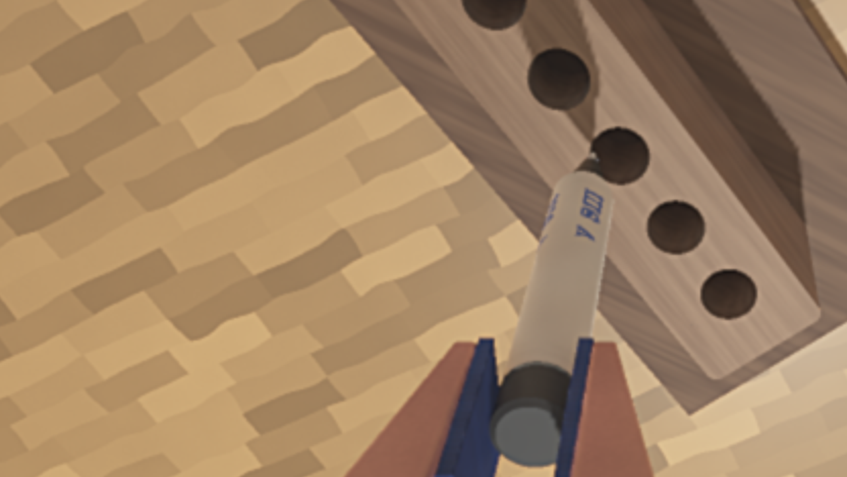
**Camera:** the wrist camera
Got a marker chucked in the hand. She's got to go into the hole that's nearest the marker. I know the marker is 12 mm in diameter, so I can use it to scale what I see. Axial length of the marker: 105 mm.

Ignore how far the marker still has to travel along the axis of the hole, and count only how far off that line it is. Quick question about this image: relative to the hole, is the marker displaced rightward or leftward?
It's displaced leftward.
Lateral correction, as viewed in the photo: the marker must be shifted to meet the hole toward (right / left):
Right
